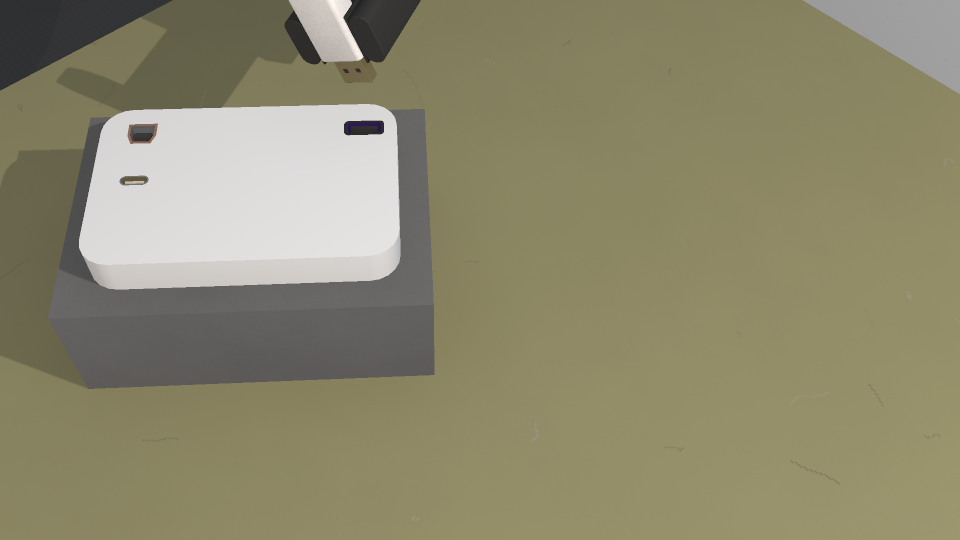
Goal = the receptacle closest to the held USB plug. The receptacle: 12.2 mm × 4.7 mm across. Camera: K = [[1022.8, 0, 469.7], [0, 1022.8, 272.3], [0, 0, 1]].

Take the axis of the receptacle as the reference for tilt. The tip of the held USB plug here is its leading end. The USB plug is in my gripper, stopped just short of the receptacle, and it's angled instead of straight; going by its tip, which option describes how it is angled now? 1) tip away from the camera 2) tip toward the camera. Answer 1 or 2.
2
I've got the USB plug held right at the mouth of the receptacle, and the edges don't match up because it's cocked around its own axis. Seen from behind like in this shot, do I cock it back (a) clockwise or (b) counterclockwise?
b
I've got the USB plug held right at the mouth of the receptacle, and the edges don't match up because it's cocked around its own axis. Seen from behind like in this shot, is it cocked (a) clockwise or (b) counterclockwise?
a
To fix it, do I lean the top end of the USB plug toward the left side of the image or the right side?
Right side
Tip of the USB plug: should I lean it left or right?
Left.
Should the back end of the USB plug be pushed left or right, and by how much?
Right, 19.8°
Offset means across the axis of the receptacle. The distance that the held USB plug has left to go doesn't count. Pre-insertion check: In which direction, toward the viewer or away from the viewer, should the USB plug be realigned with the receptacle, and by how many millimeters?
Toward the viewer, 9.0 mm
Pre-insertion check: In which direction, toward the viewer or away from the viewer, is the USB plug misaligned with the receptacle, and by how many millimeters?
Away from the viewer, 9.0 mm
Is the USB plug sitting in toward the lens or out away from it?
out
